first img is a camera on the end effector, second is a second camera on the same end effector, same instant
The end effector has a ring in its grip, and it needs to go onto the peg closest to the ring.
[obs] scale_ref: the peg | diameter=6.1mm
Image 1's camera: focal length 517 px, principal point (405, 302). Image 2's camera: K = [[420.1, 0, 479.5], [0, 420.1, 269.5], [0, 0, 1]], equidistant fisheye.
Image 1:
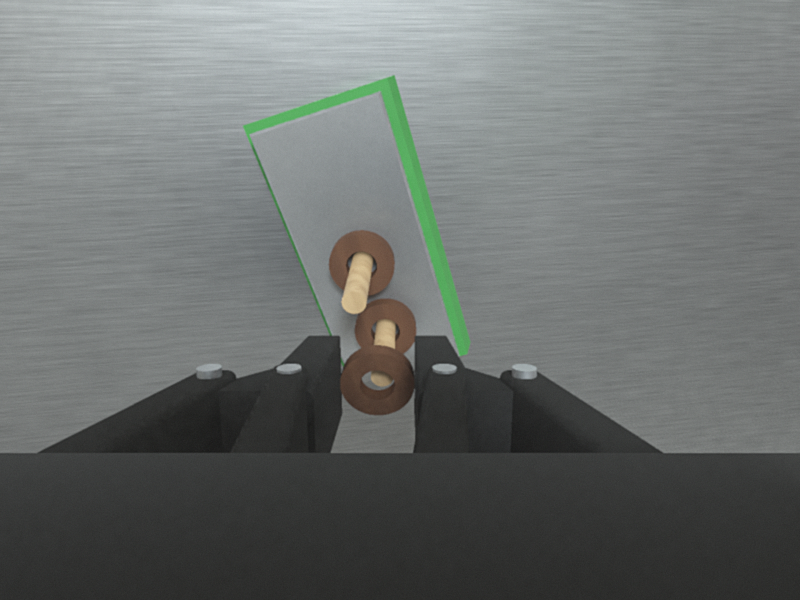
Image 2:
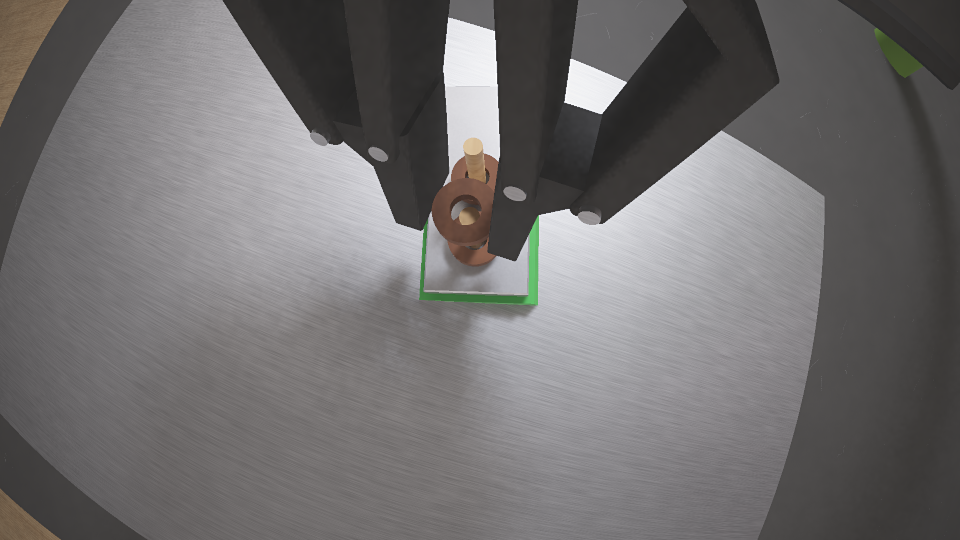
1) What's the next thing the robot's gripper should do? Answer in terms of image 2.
It's lined up and straight, so push it straight on.
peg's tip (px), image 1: (382, 376)
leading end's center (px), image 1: (378, 375)
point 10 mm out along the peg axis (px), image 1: (380, 399)
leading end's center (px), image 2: (466, 214)
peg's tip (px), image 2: (469, 216)
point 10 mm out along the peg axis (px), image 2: (466, 206)
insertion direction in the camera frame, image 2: [0.05, 0.16, 0.99]
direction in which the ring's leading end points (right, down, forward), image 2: [0.05, 0.16, 0.99]
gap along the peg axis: 0.1 mm
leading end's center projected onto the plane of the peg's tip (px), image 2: (466, 214)
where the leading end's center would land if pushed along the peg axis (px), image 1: (378, 375)
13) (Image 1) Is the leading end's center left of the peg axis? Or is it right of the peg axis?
left
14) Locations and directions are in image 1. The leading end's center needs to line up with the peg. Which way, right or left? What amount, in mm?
right, 1.1 mm
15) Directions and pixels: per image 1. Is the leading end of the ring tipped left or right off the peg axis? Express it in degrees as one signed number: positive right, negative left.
0.0
